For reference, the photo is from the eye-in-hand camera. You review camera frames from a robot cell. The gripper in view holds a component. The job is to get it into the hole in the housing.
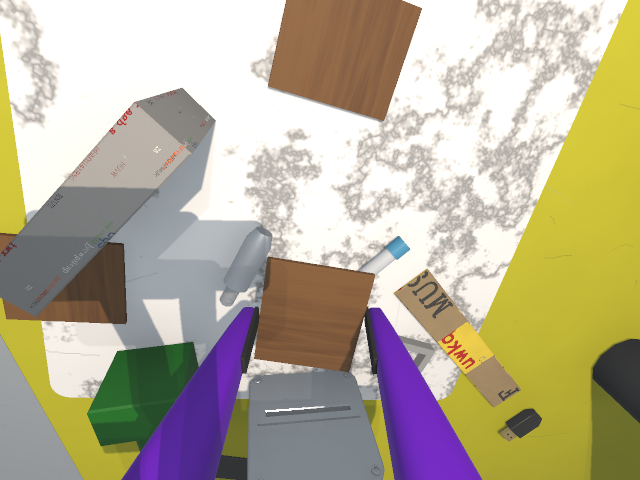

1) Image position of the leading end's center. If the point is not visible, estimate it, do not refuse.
[302, 364]
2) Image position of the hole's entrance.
[309, 410]
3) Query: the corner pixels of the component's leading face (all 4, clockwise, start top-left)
[254, 355], [348, 369], [349, 372], [253, 359]
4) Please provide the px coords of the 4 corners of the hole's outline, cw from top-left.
[266, 411], [349, 404], [350, 409], [266, 416]
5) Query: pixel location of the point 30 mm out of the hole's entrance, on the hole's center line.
[312, 372]
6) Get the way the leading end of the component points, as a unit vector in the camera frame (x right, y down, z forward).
[-0.17, 0.90, 0.40]
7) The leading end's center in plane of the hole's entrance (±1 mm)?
No
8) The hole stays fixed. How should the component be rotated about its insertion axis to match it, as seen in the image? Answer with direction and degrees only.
counterclockwise 10 degrees
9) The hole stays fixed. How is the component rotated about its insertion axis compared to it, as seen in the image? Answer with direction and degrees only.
clockwise 10 degrees
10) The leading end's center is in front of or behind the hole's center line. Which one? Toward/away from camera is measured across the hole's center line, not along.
In front
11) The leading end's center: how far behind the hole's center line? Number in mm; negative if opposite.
-9
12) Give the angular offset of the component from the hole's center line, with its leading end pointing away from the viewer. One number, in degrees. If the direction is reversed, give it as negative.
-1
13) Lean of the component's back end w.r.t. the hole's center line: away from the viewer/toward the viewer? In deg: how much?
Away, 1°
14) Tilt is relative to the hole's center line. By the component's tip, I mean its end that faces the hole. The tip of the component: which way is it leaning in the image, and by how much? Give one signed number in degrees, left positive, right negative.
6°
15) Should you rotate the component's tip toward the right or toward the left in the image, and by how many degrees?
Toward the right, 6°
